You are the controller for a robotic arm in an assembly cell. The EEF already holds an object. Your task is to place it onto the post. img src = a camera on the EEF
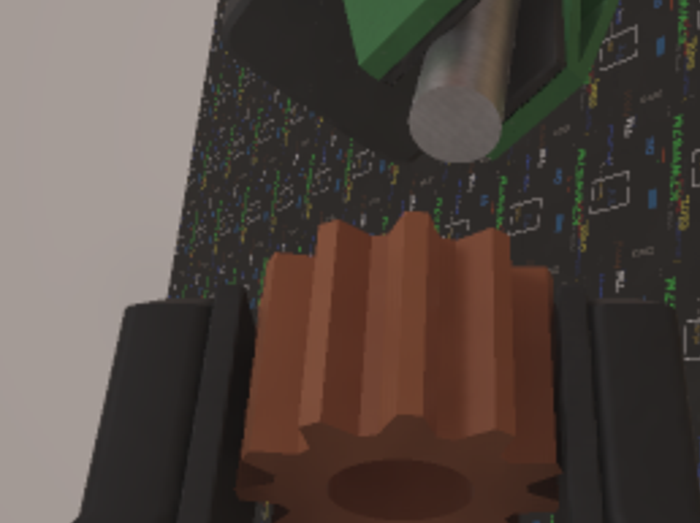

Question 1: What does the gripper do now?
Swing the object's rear end 8.4 deg left and 14.3 deg towards the camera, pivoting on its leading end. Shift the object 0.9 mm right and 2.3 mm away from the camera. Then slide it straight on.
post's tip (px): (454, 125)
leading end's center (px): (408, 299)
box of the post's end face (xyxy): [408, 85, 501, 162]
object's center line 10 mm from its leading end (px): (403, 410)
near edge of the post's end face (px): (463, 86)
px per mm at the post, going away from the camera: 8.0
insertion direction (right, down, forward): [0.10, -0.56, 0.82]
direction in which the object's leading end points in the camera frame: [0.00, -0.77, 0.64]
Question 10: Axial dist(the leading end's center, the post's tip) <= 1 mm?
no
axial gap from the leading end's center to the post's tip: 29.7 mm
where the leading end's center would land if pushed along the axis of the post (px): (450, 105)
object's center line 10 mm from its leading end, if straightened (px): (388, 388)
